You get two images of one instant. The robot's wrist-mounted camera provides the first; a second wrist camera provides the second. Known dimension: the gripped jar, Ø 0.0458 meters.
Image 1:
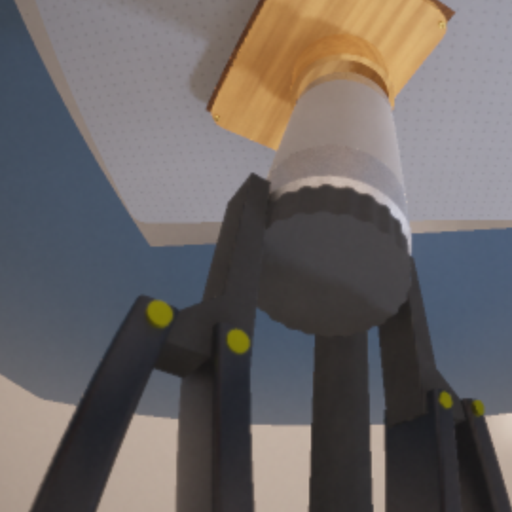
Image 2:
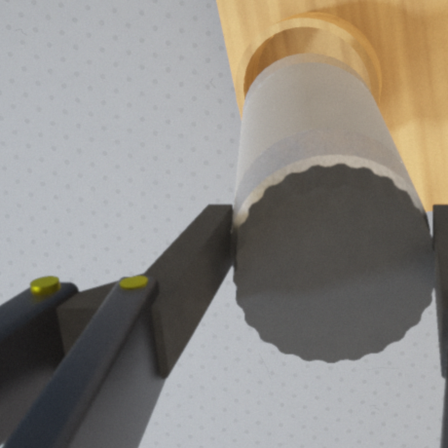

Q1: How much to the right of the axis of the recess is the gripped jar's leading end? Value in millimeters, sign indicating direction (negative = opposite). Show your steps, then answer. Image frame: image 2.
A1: Leading end at (310, 117), recess at (307, 92)
Gap along the axis ≈ 24.5 mm
Pushed straight in, it lands at (318, 103)
Its miss has a component of 10.5 px to the right
Scale that way ≈ 2.63 px/mm
Offset = 10.5 / 2.63 = 4.0 mm
Answer: +4.0
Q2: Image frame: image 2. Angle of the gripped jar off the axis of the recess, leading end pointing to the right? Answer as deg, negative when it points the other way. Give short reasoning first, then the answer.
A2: Leading end at (310, 117)
50 mm back along its center line: (319, 171)
If it were straight, that would be at (287, 156)
The difference has a component of 31.2 px to the right
At about 3.51 px/mm, that's 31.2 / 3.51 = 8.9 mm
Its tail end leans asin(8.9 / 50) = 10° that way, so its leading end points to the left
Answer: -10
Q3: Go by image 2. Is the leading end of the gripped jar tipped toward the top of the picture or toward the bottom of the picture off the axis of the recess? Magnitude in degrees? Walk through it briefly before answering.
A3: Leading end at (310, 117)
50 mm back along its center line: (319, 171)
If it were straight, that would be at (287, 156)
The difference has a component of 16.6 px toward the bottom of the picture
At about 3.38 px/mm, that's 16.6 / 3.38 = 4.9 mm
Its tail end leans asin(4.9 / 50) = 6° that way, so its leading end points toward the top of the picture
Answer: 6° up
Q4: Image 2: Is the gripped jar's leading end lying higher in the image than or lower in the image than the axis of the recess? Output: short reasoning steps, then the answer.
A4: Leading end at (310, 117), recess at (307, 92)
Gap along the axis ≈ 24.5 mm
Pushed straight in, it lands at (318, 103)
Its miss has a component of 10.8 px toward the bottom of the picture
Scale that way ≈ 2.62 px/mm
Offset = 10.8 / 2.62 = 4.1 mm
Answer: lower
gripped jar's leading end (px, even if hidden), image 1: (343, 117)
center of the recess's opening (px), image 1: (342, 101)
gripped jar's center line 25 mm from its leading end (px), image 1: (341, 139)
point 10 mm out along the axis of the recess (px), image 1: (343, 111)
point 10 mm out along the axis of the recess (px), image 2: (303, 97)
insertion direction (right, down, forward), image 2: [0.00, -0.35, 0.94]
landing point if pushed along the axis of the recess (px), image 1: (341, 92)
